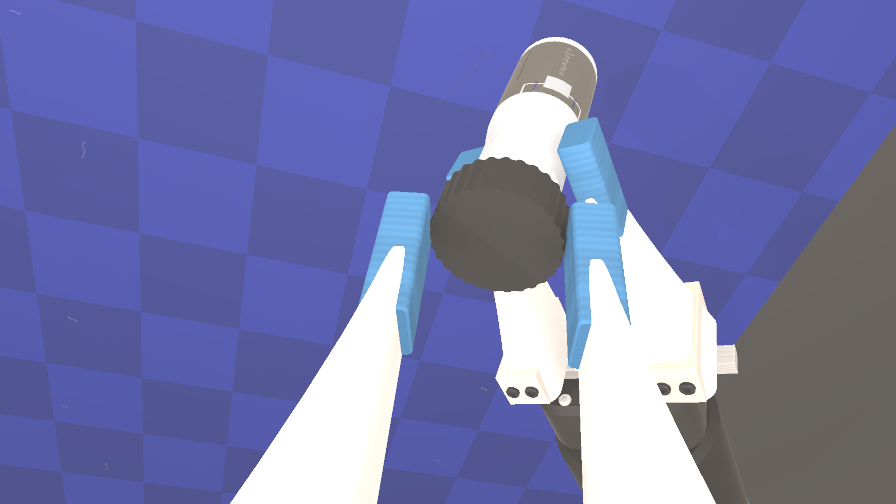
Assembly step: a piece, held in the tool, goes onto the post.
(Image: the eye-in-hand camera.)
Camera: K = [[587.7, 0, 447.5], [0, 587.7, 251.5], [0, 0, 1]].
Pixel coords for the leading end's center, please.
(504, 211)
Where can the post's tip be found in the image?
(513, 191)
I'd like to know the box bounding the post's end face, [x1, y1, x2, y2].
[471, 154, 557, 224]
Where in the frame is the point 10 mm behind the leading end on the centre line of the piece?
(497, 236)
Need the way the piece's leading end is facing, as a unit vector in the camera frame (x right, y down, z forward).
[0.24, -0.66, 0.71]
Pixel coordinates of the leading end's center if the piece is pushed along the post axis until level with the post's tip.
(523, 158)
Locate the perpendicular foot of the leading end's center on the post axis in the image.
(494, 244)
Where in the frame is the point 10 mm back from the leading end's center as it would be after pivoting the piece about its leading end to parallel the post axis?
(494, 236)
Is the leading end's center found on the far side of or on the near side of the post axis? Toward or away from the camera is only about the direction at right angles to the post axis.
near side
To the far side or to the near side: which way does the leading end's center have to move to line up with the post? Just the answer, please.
far side
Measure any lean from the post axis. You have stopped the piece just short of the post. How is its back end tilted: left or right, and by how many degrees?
Right, 3°
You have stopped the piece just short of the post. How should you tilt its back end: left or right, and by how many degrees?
Left, 3°
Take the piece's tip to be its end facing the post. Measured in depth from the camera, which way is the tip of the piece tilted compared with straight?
Away from the camera
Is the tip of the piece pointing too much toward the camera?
No
